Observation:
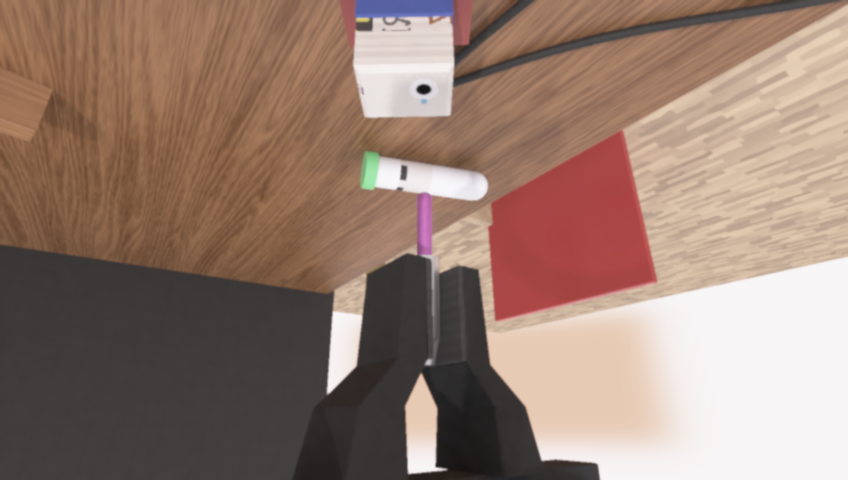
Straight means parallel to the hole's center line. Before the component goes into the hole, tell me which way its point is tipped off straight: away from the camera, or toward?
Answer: Toward
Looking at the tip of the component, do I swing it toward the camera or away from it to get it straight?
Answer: Away
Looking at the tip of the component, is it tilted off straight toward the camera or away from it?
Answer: Toward
